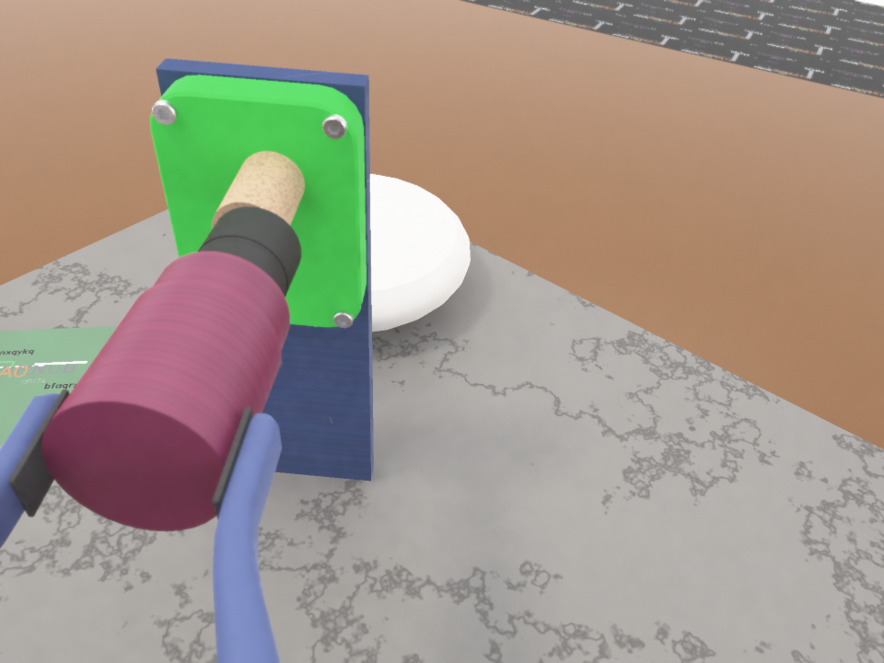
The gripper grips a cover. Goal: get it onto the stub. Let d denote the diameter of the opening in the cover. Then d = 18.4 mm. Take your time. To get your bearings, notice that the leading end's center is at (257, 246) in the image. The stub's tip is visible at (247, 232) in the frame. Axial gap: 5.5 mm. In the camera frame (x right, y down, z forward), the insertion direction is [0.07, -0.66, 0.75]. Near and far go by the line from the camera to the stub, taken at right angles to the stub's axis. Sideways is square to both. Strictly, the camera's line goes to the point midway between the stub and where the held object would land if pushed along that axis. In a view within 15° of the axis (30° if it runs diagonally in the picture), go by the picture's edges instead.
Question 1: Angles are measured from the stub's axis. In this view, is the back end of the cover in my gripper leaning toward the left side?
Yes

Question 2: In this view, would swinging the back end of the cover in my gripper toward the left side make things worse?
Yes
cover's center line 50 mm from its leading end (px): (184, 382)

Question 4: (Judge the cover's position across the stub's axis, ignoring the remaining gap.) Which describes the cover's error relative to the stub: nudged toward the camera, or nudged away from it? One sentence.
It's nudged toward the camera.

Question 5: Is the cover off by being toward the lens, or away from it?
Toward the lens, 1.9 mm.
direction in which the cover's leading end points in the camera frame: [0.07, -0.60, 0.80]
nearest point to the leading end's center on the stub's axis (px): (241, 245)

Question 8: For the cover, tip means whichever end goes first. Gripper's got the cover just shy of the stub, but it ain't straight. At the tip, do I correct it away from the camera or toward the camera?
Toward

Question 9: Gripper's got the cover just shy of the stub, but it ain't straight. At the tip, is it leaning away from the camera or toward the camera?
Away
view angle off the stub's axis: 38 degrees
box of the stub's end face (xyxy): [212, 202, 282, 261]
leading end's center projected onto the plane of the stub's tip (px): (263, 233)
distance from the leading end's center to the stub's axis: 3.9 mm
